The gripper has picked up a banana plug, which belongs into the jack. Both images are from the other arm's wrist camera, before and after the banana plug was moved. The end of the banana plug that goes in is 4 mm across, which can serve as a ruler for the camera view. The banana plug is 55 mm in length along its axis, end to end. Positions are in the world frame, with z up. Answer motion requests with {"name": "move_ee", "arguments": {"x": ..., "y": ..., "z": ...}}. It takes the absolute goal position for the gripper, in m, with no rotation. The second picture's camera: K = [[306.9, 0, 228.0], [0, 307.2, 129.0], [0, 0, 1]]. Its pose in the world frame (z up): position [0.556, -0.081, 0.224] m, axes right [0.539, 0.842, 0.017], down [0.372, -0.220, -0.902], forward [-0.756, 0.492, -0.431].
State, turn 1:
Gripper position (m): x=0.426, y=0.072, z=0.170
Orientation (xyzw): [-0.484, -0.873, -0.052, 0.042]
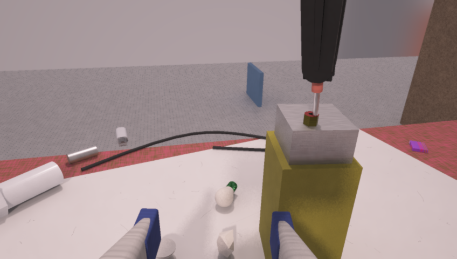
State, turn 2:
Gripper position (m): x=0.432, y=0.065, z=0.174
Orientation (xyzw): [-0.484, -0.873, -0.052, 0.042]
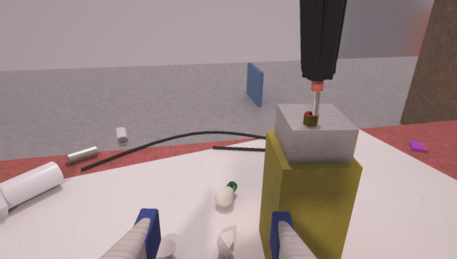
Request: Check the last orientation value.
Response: [-0.484, -0.873, -0.052, 0.042]
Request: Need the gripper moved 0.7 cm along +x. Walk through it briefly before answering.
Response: Now at x=0.432, y=0.065, z=0.174
Move by x=0.007, y=0.000, z=0.000
x: 0.432 + 0.007 = 0.439
y: 0.065 + 0.000 = 0.065
z: 0.174 + 0.000 = 0.174
Final answer: {"name": "move_ee", "arguments": {"x": 0.439, "y": 0.065, "z": 0.174}}
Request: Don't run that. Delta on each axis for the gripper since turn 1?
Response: x=0.006, y=-0.007, z=0.004
